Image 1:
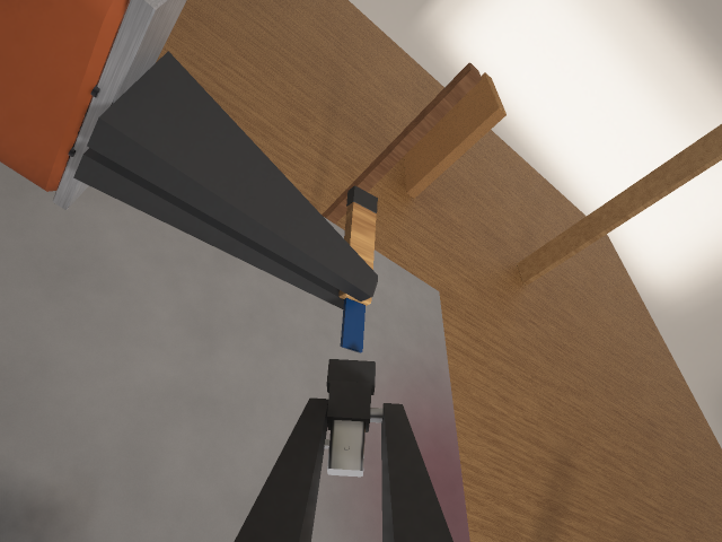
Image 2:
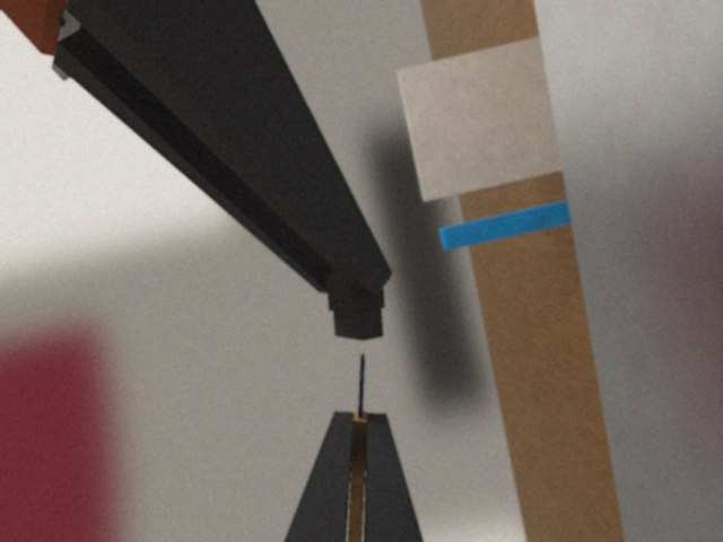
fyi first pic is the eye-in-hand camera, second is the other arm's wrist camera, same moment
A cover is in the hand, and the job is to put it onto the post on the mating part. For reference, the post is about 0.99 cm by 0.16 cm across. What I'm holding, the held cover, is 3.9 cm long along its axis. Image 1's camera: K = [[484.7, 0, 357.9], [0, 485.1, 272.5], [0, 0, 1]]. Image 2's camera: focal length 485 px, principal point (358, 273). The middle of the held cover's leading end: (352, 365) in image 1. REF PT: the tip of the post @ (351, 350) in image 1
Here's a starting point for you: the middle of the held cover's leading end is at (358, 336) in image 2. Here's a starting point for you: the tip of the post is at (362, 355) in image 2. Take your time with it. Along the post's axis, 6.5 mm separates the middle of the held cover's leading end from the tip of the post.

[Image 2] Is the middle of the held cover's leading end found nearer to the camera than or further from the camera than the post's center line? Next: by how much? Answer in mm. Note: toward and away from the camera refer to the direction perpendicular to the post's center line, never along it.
0.4 mm nearer
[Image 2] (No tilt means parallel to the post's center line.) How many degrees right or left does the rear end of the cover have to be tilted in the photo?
7° right.
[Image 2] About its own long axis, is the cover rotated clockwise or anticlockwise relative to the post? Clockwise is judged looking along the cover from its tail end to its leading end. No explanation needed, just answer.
anticlockwise
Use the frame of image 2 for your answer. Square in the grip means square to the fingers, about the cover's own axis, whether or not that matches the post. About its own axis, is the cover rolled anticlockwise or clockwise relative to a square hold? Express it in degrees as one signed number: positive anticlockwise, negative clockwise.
0
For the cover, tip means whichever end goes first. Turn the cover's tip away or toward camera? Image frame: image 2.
toward
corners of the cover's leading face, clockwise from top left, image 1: (328, 358), (375, 361), (374, 371), (329, 369)
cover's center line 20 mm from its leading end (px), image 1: (348, 417)
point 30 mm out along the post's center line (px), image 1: (345, 430)
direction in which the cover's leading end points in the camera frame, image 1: [0.05, -0.81, 0.59]
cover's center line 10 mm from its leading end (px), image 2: (356, 308)
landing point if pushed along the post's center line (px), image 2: (357, 355)
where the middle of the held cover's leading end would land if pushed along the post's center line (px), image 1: (353, 348)
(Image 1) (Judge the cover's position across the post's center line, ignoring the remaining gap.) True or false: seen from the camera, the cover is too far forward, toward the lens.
True
